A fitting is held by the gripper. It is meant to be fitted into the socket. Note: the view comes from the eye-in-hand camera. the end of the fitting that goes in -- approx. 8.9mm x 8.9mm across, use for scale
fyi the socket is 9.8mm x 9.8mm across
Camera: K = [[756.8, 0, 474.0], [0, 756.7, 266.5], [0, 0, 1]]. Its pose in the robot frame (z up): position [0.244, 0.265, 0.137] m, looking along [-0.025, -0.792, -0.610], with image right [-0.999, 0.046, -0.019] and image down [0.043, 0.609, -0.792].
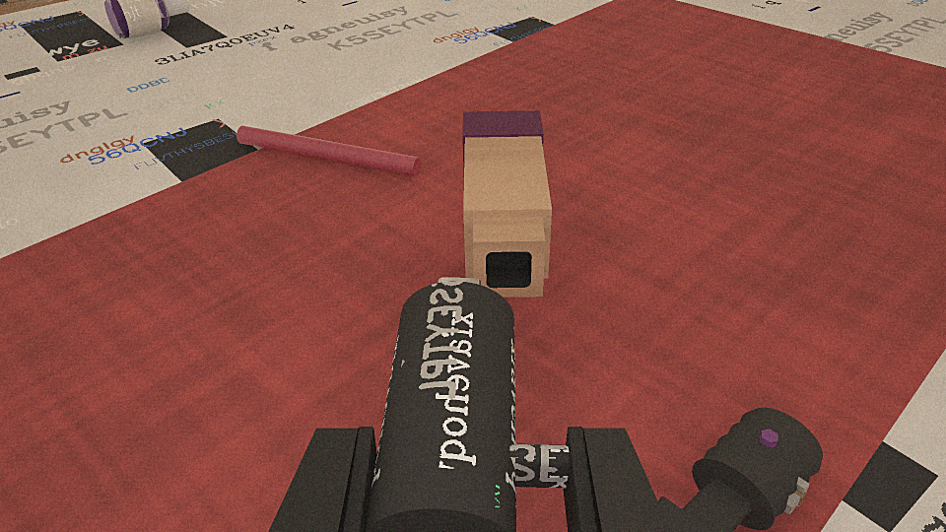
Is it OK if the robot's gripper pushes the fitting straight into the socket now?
Not yet. Tilt the fitting's tail end 2 degrees to the right, pivoting on its tip. Shift the fitting 10.5 mm to the right and 1.0 mm toward the viewer. Then slide it straight in.

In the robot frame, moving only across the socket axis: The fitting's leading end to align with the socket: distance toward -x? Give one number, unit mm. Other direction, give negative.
10.5

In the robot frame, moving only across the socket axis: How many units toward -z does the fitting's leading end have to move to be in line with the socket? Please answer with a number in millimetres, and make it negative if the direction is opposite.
-1.0

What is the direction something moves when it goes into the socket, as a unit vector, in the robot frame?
[-0.05, -1.00, 0.00]

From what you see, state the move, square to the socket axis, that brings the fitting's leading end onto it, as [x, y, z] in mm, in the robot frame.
[-10.5, 0.5, 1.0]

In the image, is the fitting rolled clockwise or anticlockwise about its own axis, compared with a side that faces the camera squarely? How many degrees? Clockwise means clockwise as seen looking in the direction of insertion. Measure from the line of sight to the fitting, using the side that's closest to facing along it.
4 degrees anticlockwise

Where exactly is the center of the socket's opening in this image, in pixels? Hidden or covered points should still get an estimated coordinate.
(508, 270)

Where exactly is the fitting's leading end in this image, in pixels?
(459, 293)

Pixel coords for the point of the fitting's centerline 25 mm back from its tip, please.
(452, 380)

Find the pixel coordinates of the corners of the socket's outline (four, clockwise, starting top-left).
(485, 252), (532, 251), (530, 287), (486, 288)

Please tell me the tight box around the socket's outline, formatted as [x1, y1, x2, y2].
[485, 251, 532, 288]

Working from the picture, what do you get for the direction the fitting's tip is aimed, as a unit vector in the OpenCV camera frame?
[0.04, -0.61, 0.79]

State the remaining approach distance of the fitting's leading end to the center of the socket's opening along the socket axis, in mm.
6.3 mm

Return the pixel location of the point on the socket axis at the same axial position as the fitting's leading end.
(509, 288)

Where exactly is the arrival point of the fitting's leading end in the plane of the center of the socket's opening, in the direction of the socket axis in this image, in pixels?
(460, 274)
